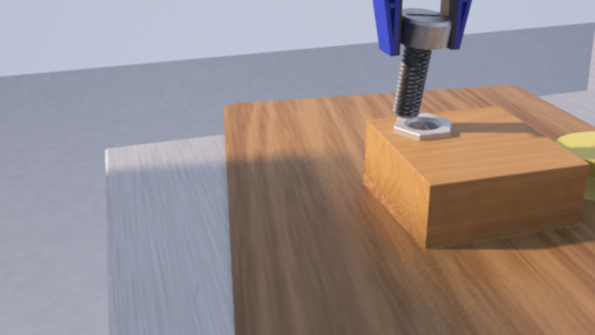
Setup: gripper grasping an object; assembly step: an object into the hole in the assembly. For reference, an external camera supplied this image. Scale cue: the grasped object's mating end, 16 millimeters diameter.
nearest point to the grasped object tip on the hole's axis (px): (423, 115)
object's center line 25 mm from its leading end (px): (413, 73)
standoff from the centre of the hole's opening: 4.9 mm
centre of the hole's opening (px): (423, 123)
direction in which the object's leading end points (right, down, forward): [-0.10, 0.87, 0.48]
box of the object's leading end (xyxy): [392, 108, 417, 119]
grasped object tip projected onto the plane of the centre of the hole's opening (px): (404, 121)
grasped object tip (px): (405, 113)
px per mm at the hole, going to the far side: 0.6
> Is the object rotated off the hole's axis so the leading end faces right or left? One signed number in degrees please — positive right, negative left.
-7.3
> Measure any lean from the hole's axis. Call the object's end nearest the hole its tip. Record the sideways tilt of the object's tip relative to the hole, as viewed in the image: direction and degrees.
Left, 7.3°
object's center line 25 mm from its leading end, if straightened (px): (407, 71)
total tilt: 7.6 degrees
